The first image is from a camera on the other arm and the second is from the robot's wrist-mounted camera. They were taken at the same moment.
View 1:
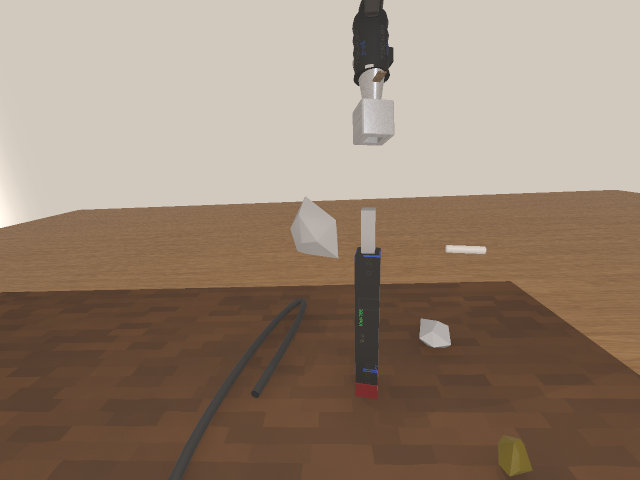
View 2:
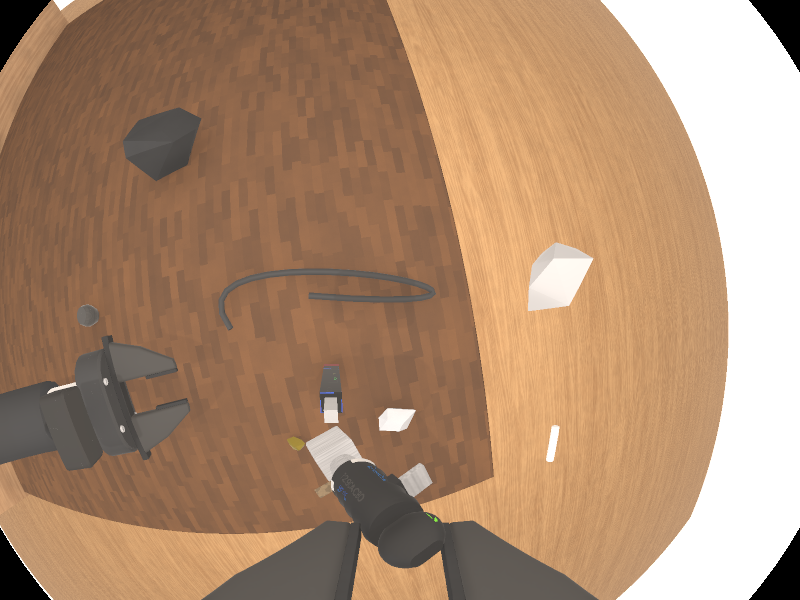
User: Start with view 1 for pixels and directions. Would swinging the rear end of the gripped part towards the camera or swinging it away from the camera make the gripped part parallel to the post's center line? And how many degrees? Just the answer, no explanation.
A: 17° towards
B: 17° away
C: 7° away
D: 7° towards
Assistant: A
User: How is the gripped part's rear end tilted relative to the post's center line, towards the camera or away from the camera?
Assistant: away
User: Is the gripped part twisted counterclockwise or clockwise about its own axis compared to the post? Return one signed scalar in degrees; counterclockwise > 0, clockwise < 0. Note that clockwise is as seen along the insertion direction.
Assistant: +23
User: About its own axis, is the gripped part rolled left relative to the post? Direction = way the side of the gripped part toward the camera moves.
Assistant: no
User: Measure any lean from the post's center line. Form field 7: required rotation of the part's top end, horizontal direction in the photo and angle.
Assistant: Right, 2°
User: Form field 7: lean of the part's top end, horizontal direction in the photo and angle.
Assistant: Left, 2°
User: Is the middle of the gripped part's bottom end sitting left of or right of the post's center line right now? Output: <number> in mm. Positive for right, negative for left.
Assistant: +1.8
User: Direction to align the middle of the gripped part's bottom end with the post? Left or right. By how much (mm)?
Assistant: left, 1.8 mm
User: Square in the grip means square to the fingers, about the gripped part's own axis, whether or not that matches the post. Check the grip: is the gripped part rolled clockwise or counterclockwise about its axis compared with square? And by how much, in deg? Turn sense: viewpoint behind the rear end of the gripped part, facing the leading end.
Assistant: counterclockwise, 25°
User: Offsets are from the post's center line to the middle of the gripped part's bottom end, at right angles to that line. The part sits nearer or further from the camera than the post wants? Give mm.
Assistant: Nearer, 0.9 mm.
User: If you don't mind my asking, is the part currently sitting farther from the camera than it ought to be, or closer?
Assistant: closer
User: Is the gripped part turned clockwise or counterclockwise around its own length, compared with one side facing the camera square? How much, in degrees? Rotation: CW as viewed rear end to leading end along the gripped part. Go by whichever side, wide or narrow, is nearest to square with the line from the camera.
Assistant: counterclockwise, 21°
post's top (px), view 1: [368, 209]
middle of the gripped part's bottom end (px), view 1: [373, 140]
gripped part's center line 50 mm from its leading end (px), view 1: [370, 35]
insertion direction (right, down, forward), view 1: [0.04, 0.95, 0.30]
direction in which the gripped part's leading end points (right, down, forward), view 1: [0.03, 1.00, 0.01]
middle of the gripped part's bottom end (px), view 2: [329, 448]
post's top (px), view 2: [331, 416]
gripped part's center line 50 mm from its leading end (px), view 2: [384, 512]
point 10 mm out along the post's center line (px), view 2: [331, 423]
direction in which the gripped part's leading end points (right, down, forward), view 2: [-0.50, 0.09, 0.86]
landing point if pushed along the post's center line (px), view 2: [329, 419]
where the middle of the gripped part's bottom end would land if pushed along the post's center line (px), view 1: [372, 209]
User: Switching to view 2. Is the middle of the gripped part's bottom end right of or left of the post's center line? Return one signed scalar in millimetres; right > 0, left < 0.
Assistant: -0.7
